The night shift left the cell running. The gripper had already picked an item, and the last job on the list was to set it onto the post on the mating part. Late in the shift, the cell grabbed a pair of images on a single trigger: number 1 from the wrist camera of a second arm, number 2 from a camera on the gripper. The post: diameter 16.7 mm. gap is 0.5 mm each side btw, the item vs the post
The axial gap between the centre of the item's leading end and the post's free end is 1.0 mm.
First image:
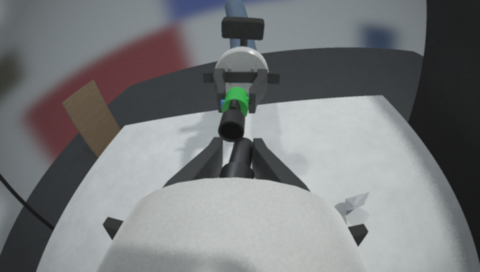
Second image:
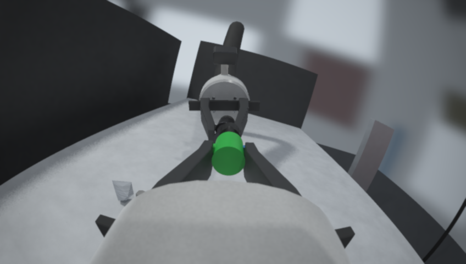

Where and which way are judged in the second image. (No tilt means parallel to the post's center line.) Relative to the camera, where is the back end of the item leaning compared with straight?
Toward the camera

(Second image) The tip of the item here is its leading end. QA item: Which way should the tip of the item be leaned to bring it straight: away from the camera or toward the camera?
The tip should be leaned 2° toward the camera.
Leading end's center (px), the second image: (229, 131)

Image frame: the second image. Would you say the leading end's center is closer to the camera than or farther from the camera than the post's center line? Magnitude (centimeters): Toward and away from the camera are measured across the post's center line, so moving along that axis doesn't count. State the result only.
1.38 cm closer
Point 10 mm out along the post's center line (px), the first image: (245, 138)
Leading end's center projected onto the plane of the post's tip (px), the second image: (229, 131)

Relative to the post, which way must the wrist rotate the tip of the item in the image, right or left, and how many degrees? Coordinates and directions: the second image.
Right, 5 degrees
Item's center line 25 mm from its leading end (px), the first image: (233, 116)
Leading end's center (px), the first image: (231, 132)
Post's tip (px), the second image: (220, 139)
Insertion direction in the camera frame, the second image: [0.09, -0.34, 0.94]
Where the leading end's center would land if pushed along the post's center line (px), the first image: (230, 132)
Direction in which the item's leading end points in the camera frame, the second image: [0.00, -0.34, 0.94]
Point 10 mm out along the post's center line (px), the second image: (218, 143)
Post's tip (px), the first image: (243, 145)
